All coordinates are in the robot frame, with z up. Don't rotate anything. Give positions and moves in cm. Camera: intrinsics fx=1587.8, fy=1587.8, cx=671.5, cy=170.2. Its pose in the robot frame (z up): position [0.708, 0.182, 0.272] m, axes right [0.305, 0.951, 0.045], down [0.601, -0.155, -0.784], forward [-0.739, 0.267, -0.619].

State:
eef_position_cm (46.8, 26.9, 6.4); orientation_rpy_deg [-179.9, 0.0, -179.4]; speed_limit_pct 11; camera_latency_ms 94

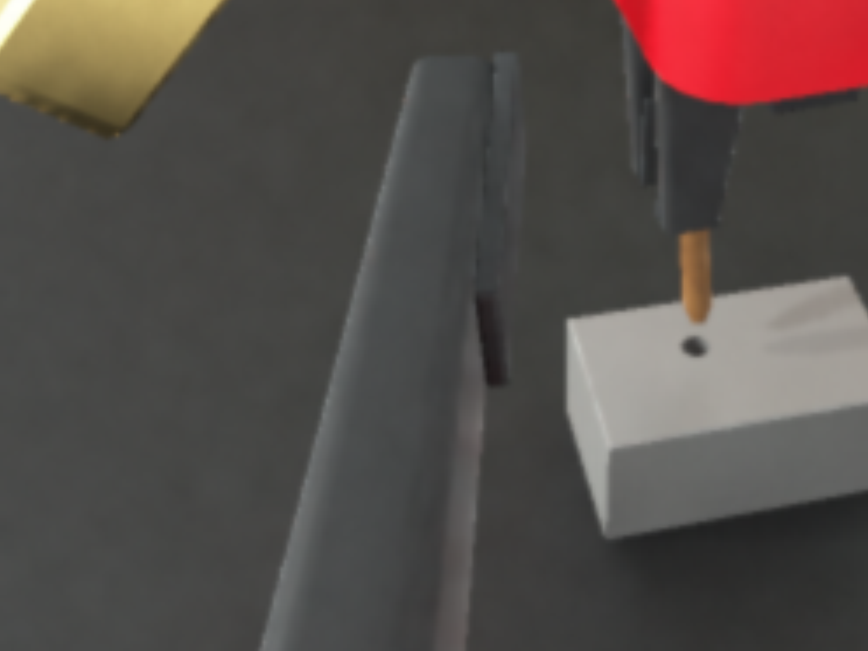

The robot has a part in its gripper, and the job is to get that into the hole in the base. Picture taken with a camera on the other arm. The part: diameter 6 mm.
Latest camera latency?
94 ms
